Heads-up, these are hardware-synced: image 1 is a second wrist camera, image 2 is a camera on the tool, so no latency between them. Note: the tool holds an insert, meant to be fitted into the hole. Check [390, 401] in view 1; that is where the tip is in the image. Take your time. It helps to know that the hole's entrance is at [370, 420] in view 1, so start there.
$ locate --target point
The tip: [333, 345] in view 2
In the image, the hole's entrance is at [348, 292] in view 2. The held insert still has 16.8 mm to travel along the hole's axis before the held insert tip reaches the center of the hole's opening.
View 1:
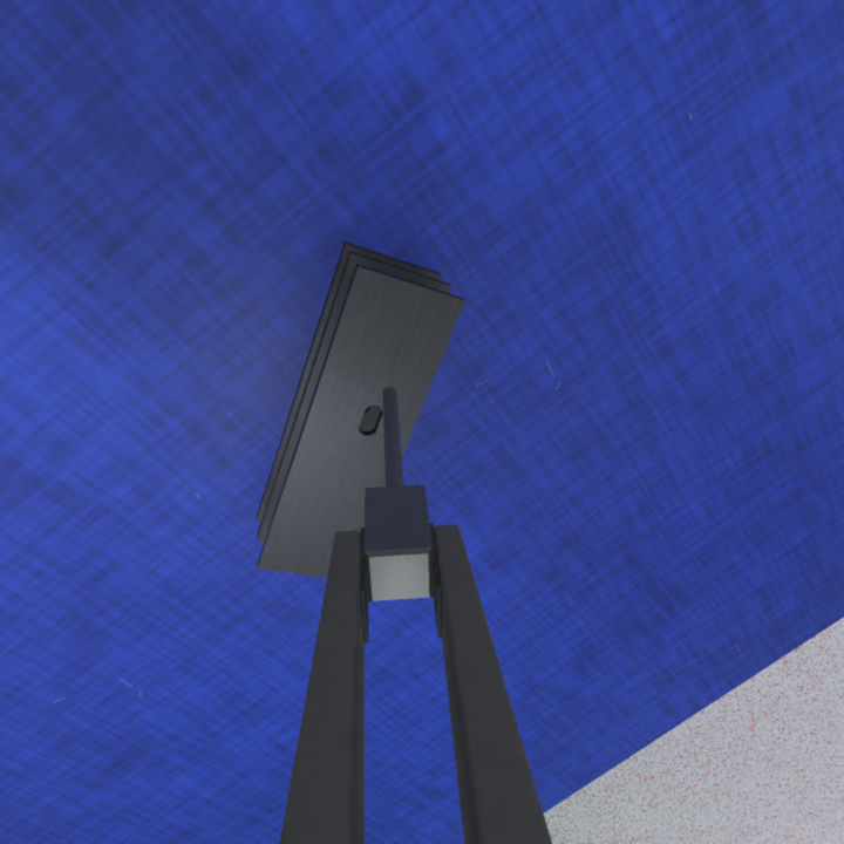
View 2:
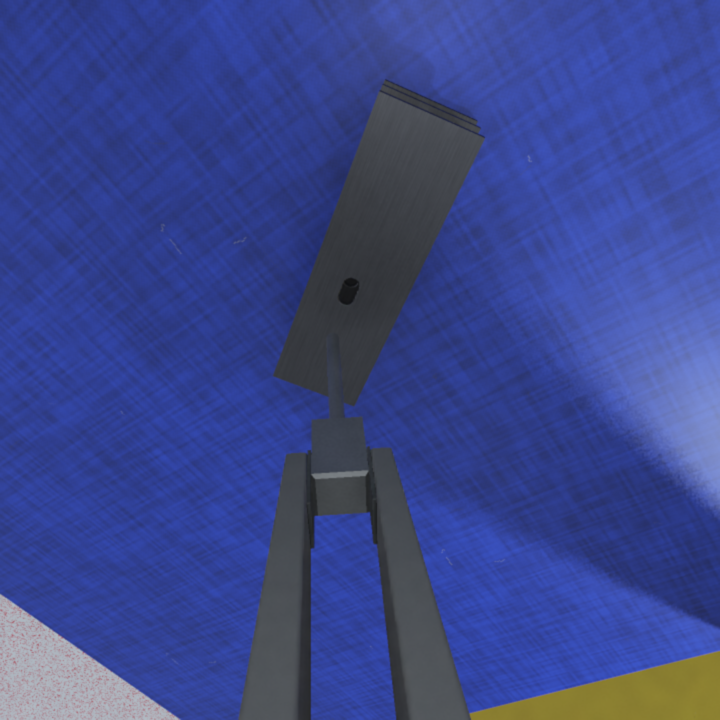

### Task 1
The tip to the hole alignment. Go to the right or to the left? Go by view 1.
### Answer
left

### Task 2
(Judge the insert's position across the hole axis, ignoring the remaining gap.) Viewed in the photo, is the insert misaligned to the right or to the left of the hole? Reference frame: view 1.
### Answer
Right

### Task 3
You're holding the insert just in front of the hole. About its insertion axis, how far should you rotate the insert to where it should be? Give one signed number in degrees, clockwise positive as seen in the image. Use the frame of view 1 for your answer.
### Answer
+23°

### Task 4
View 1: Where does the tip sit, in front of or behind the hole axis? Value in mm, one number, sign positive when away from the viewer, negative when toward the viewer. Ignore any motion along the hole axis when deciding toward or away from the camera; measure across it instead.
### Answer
-13.7

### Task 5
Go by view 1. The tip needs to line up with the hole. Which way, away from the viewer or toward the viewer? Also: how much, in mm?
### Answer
away, 13.7 mm

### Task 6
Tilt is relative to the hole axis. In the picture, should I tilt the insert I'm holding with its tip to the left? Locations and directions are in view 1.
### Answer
Yes

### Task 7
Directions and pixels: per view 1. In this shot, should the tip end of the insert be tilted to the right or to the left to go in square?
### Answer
It should be tilted to the left.
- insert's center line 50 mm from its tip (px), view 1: [394, 486]
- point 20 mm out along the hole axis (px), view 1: [380, 447]
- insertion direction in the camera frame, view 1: [-0.22, -0.46, 0.86]
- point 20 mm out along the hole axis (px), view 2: [342, 314]
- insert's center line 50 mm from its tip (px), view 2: [337, 418]
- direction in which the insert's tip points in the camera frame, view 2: [-0.07, -0.50, 0.86]
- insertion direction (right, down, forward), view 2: [0.09, -0.53, 0.85]
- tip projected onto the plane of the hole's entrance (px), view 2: [338, 325]
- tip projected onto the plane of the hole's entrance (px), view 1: [381, 381]

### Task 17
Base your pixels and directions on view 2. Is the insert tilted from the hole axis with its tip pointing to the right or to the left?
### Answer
left
